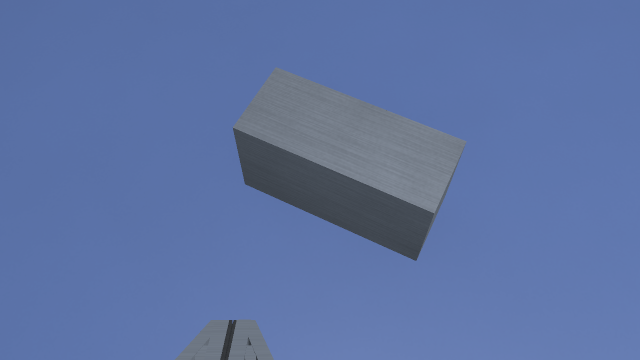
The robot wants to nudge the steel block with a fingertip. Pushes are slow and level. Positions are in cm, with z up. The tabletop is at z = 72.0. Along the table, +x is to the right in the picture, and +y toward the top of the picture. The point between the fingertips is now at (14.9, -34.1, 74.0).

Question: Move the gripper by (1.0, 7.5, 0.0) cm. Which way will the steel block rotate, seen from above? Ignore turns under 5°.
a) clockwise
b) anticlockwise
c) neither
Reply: a
